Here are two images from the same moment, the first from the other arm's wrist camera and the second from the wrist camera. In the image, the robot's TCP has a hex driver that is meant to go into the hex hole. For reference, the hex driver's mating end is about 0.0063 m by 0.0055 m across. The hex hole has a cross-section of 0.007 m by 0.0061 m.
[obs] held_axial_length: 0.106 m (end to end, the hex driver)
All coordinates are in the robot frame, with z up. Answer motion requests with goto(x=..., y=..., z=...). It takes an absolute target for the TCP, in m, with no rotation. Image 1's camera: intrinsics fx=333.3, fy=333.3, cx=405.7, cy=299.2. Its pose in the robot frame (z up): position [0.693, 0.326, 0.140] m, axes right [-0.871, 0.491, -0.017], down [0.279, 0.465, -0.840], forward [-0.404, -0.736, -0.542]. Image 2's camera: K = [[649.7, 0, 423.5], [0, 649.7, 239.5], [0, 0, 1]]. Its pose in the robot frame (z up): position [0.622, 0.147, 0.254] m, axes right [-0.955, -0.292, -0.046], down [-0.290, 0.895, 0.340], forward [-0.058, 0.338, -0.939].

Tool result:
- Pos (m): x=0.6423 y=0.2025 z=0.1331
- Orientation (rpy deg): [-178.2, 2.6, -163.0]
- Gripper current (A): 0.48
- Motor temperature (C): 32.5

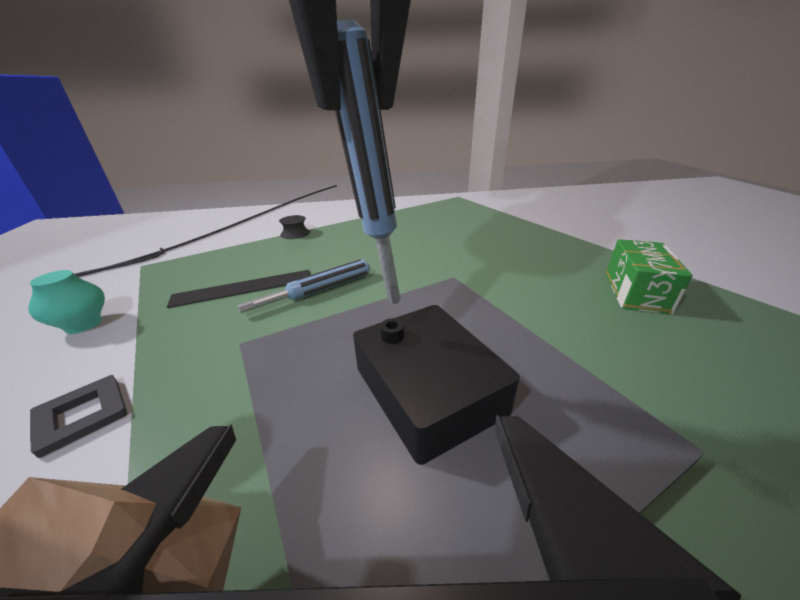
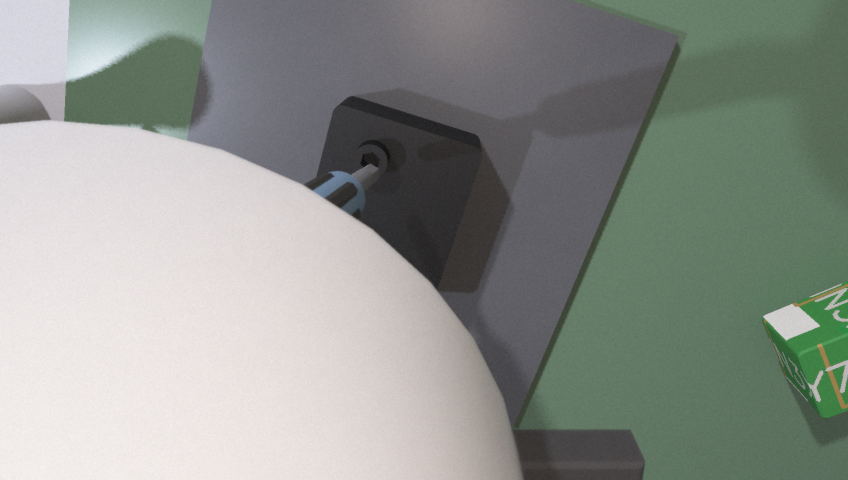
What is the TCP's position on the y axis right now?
0.2025 m
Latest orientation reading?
[-178.2, 2.6, -163.0]
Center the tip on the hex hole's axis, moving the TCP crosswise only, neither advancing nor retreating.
goto(x=0.6444, y=0.2026, z=0.1331)
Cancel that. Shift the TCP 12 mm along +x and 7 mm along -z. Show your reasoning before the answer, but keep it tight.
Now at x=0.6423 y=0.2025 z=0.1331
Move by x=0.0120 y=0.0000 z=-0.0070
x: 0.6423 + 0.0120 = 0.6543
y: 0.2025 + 0.0000 = 0.2025
z: 0.1331 - 0.0070 = 0.1261
So: goto(x=0.6543, y=0.2025, z=0.1261)
